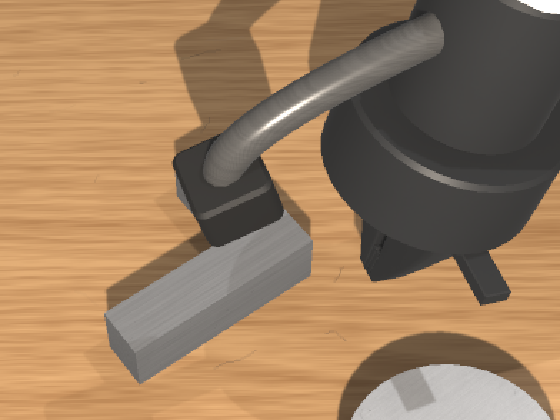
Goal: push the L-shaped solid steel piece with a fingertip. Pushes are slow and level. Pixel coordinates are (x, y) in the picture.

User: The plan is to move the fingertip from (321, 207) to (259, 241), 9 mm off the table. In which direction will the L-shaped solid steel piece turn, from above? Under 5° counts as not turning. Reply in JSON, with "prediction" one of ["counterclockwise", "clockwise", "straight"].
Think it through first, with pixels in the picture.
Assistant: In the picture, it goes mostly left.
The center of mass is at (216, 260). Projected to the push's height, it's at (216, 266).
The push's line passes through the center of mass.
Pushing left, through the center of mass, slides it with almost no turn.
Answer: {"prediction": "straight"}
